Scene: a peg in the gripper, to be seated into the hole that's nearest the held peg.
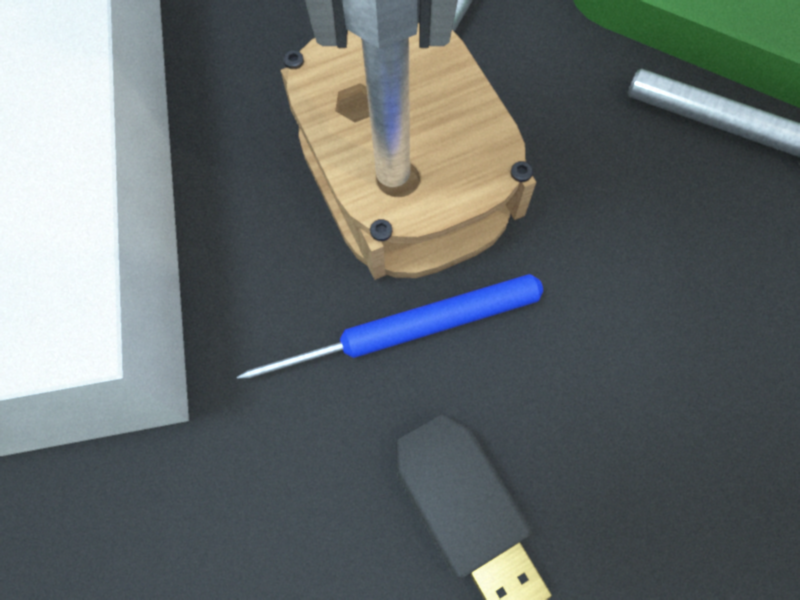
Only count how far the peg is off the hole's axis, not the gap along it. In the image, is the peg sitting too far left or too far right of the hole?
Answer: Left

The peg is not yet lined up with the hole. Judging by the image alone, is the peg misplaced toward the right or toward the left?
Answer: Toward the left

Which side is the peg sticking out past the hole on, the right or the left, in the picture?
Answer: left

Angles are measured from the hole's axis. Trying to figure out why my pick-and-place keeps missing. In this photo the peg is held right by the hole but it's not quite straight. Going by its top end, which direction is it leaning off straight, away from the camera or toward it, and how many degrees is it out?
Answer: Toward the camera, 4°

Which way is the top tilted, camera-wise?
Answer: Toward the camera.
